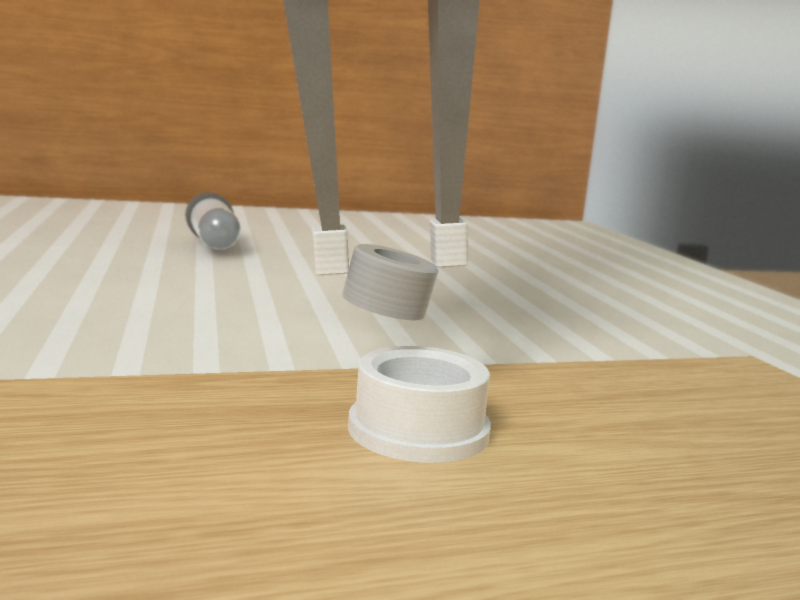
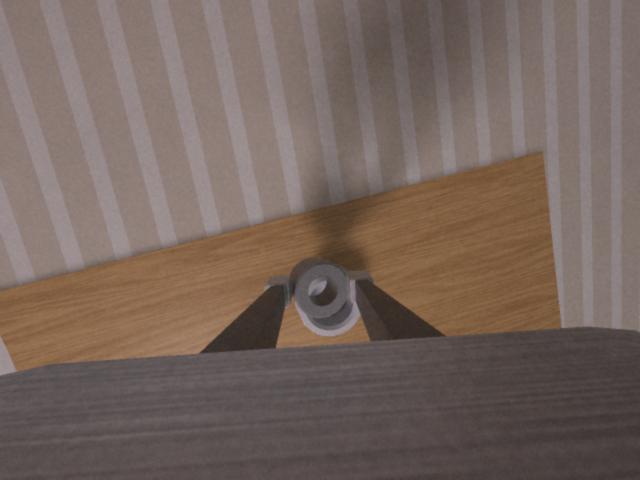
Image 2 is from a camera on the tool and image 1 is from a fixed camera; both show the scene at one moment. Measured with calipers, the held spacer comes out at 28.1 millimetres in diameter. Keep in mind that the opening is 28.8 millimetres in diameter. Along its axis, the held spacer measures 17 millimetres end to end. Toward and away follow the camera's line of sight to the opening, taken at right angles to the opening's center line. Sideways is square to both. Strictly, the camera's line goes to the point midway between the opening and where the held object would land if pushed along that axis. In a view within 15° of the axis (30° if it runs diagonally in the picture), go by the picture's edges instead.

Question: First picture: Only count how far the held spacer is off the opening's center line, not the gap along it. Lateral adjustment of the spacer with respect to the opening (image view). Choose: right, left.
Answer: Right
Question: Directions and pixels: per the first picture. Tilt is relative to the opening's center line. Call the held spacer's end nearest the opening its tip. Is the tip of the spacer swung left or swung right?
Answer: It's swung left.
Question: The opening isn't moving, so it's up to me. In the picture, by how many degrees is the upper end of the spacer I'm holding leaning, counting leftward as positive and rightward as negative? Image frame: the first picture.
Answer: -11°
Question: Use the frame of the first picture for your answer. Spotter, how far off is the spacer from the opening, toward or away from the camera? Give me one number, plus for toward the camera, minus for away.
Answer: -18.0 mm
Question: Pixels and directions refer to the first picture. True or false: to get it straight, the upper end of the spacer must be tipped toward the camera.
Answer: True
